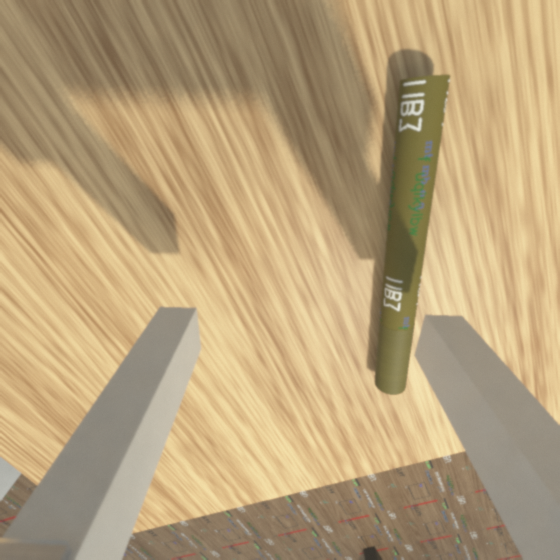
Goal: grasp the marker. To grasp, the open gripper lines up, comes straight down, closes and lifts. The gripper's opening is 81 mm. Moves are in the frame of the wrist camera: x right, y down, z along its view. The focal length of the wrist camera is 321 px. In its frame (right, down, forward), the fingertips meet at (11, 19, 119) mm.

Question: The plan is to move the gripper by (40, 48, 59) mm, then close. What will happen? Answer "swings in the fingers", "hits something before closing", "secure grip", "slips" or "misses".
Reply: misses

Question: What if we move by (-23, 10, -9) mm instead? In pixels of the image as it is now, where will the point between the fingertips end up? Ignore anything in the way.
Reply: (245, 362)

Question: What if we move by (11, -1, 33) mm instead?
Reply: (324, 317)

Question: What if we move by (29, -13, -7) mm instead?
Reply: (394, 297)

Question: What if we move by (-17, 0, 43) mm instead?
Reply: (267, 317)

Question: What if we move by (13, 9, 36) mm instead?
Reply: (329, 337)
